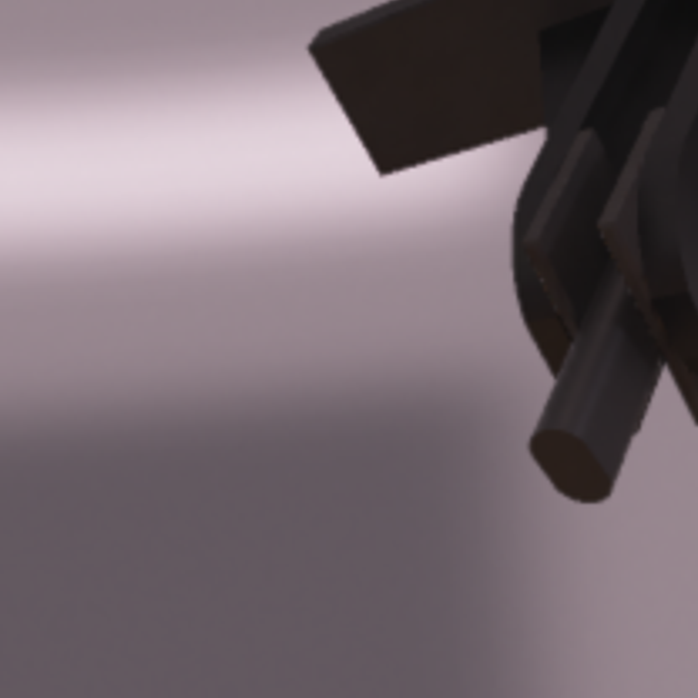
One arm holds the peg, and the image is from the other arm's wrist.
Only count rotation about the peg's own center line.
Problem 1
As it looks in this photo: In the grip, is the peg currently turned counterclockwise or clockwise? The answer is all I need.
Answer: counterclockwise
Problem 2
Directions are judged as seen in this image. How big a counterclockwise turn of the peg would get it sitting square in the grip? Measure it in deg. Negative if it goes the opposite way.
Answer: -6
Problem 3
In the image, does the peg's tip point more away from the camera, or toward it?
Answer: toward
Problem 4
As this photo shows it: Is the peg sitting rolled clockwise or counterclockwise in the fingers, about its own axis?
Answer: counterclockwise
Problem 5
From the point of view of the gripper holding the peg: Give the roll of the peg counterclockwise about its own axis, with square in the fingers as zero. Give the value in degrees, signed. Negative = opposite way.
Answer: -6
